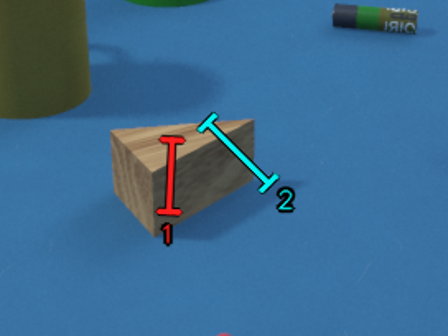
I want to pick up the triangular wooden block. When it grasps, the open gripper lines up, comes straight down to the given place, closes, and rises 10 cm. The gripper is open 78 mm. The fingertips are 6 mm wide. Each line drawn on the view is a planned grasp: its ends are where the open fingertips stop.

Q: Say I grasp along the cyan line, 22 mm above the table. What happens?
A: It's held firmly, and lifts cleanly.
